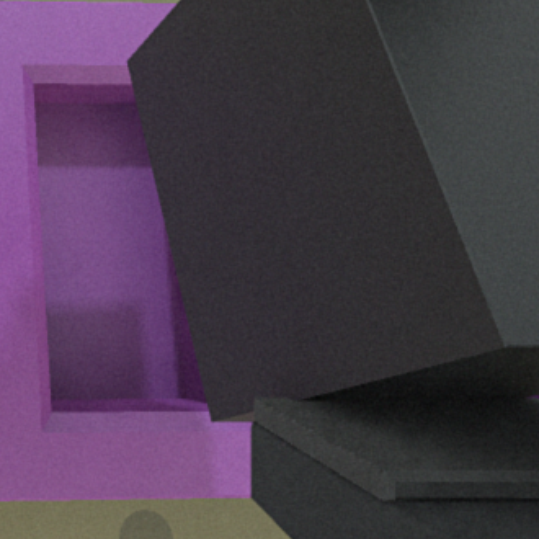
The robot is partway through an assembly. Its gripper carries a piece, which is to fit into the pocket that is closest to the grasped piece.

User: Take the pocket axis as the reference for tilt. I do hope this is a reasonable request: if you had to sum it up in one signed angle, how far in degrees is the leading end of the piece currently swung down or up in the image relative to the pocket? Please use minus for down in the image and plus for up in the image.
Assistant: -15.7°
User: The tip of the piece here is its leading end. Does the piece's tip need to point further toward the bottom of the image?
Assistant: No
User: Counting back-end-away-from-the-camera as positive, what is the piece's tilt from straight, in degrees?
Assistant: 5.5 degrees
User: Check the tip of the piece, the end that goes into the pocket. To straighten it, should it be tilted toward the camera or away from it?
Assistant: Away from it
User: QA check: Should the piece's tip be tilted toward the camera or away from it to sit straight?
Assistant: The tip should be tilted 5.5° away from the camera.
